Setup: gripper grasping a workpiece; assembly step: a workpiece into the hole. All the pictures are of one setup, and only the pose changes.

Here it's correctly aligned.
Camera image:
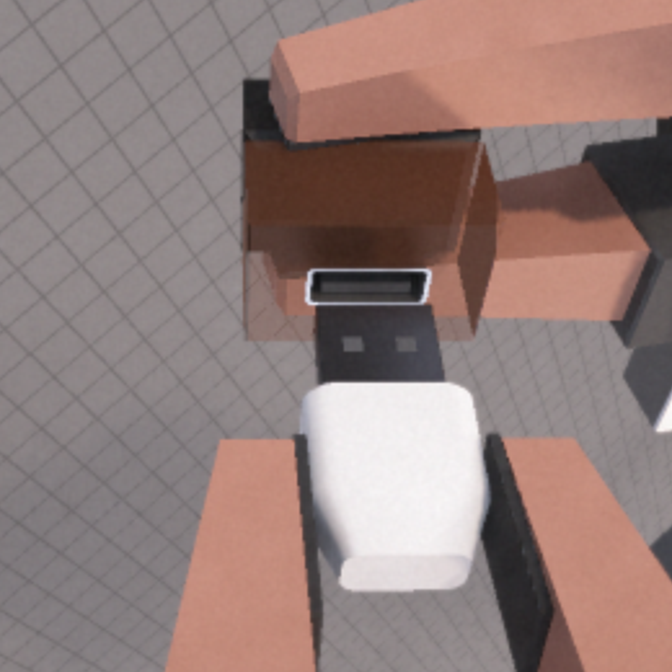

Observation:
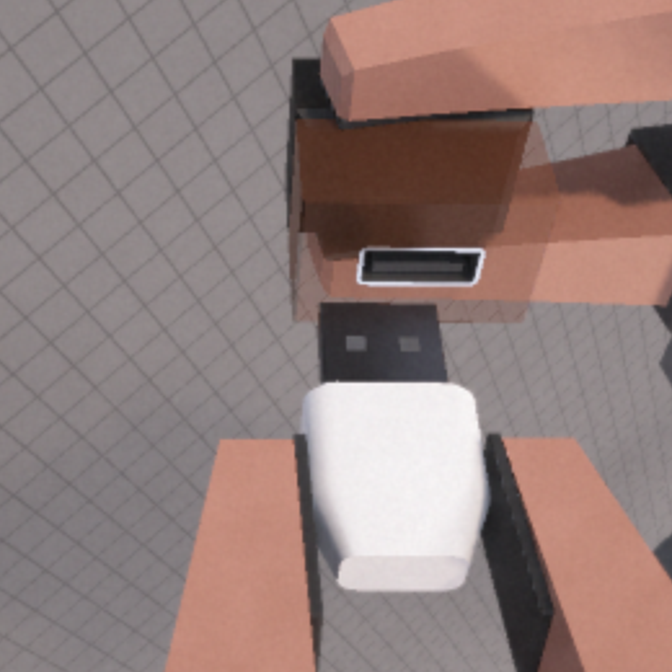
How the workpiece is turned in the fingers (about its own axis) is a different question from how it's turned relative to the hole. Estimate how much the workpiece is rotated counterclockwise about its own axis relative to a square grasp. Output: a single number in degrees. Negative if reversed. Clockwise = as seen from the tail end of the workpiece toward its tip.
0.0
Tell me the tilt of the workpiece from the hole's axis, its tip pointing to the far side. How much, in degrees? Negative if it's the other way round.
-0.2
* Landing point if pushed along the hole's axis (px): x=371, y=279

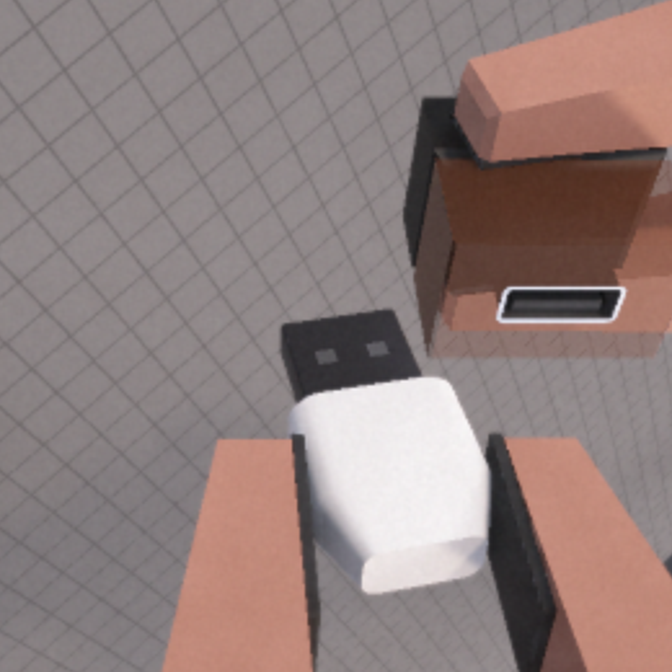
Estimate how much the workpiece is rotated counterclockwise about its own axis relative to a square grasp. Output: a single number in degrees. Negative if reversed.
1.4
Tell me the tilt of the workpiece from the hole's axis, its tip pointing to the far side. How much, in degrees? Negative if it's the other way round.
1.9
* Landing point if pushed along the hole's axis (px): x=333, y=306

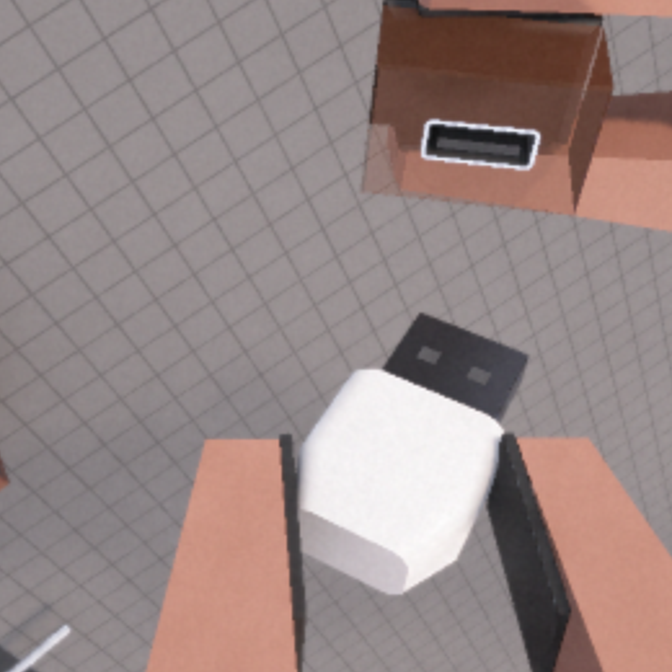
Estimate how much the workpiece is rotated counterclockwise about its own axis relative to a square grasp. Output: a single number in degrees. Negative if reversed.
-1.5
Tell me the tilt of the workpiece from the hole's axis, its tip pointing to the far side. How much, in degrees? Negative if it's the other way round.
7.3
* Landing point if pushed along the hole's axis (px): x=471, y=187

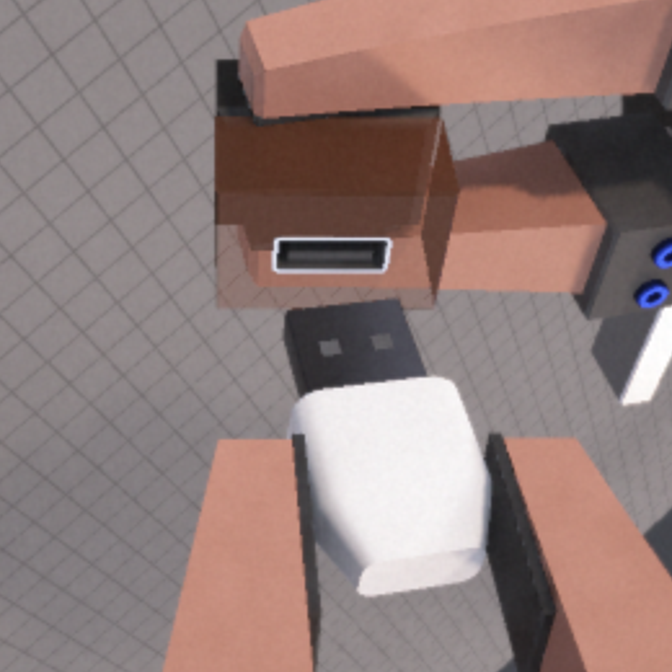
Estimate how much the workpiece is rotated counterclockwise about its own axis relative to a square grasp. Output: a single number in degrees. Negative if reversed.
-1.5
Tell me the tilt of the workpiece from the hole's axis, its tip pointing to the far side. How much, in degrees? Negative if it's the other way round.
-2.1
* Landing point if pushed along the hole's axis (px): x=332, y=239

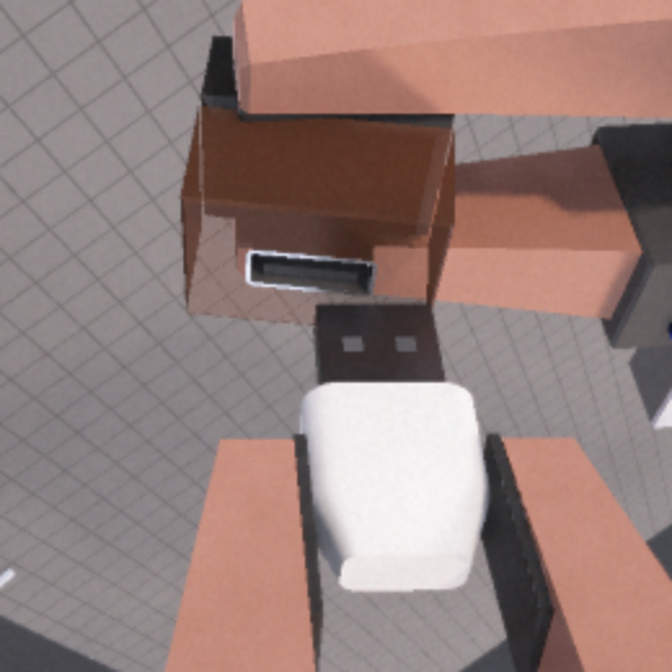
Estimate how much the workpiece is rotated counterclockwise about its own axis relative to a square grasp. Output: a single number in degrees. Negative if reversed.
0.0
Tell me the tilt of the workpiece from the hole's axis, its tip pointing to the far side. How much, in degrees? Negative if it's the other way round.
5.5
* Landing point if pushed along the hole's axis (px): x=372, y=308

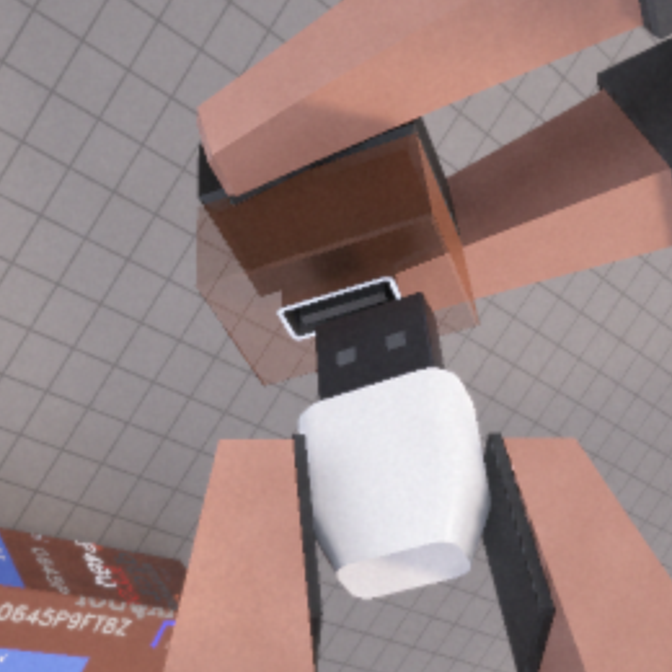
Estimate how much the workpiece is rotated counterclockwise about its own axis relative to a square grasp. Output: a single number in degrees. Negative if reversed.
27.6
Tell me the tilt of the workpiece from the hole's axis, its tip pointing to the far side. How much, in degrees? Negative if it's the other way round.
2.1
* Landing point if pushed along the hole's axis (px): x=370, y=292
